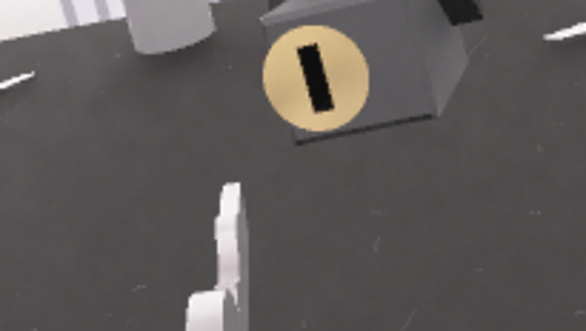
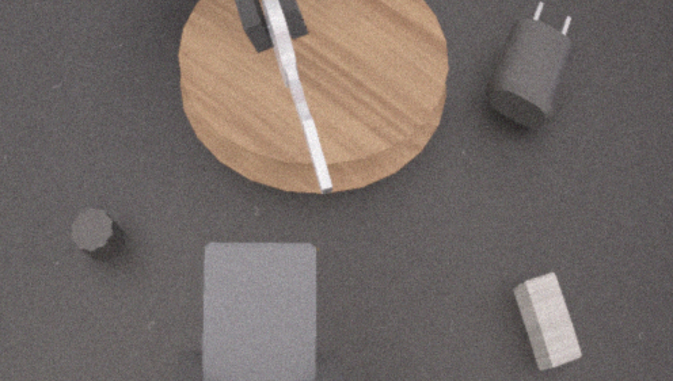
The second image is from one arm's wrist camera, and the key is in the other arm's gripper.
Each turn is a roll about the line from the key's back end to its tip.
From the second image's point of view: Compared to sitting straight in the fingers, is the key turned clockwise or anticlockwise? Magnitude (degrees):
11.2° clockwise
